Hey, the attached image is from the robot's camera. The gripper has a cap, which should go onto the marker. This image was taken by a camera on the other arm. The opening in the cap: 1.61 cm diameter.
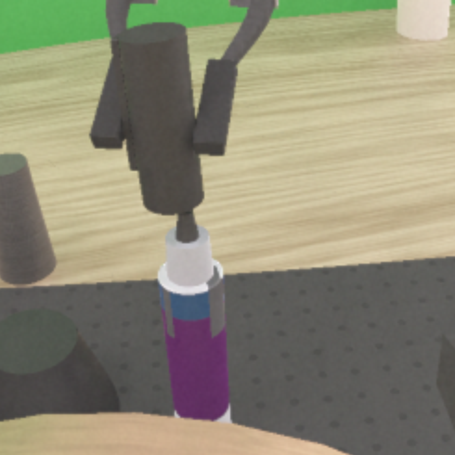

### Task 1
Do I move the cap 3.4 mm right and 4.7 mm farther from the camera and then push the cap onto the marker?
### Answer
Not yet. That move goes the wrong way. Swing the cap's top 3° right, pivoting on its bottom. Shift the cap 3.4 mm right and 4.7 mm closer to the camera. Then slide it straight on.
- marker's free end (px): (185, 210)
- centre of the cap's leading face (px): (173, 199)
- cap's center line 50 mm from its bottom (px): (154, 49)
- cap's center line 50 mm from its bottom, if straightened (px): (162, 50)
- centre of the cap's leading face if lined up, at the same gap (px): (185, 206)
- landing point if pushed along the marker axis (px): (173, 203)
